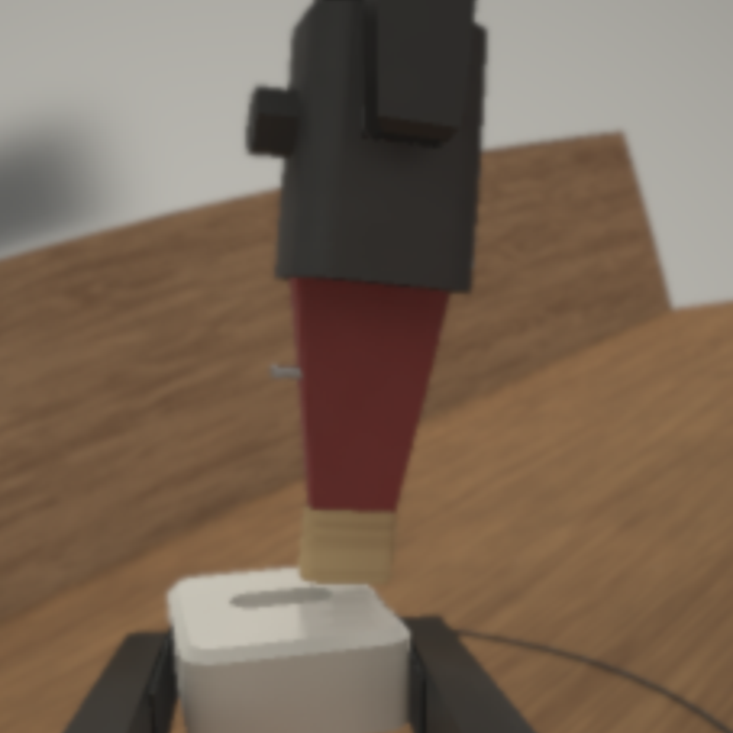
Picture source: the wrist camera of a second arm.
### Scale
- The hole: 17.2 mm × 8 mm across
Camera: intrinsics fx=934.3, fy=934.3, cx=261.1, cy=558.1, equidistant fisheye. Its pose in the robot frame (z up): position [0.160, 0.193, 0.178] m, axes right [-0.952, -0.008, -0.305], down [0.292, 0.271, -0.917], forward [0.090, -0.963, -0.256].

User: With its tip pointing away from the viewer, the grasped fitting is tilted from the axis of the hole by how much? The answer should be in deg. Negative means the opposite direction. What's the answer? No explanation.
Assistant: -1.7
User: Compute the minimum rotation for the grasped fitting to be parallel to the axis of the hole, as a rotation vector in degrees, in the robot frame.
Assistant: [-1, 7, 0]
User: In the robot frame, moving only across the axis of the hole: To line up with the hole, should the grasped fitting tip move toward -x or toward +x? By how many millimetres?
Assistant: 10.2 mm +x
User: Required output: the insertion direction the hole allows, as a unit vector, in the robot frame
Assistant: [0.25, -0.01, -0.97]
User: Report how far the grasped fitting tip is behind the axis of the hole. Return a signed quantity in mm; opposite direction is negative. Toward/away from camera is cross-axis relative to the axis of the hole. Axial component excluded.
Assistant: 1.2
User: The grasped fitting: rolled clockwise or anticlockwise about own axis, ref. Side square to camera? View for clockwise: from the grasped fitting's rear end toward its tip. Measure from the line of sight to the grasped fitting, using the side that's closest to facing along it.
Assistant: Anticlockwise
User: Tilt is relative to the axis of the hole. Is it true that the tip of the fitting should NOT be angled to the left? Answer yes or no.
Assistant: yes
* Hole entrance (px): (281, 597)
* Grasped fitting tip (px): (344, 579)
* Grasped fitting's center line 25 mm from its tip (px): (358, 428)
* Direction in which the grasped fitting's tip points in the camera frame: [-0.07, 0.96, 0.25]
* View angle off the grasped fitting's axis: 74.4°
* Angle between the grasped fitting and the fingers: 0.0°
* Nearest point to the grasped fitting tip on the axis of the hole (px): (281, 584)
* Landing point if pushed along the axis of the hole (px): (345, 592)
